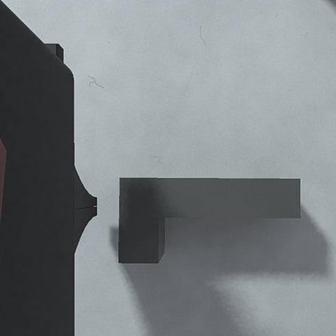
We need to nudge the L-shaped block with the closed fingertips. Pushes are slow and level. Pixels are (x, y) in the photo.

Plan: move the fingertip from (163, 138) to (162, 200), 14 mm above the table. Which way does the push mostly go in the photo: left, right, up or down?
down

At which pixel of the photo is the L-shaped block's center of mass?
(195, 205)

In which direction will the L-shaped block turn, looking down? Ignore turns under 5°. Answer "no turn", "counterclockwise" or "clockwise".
counterclockwise
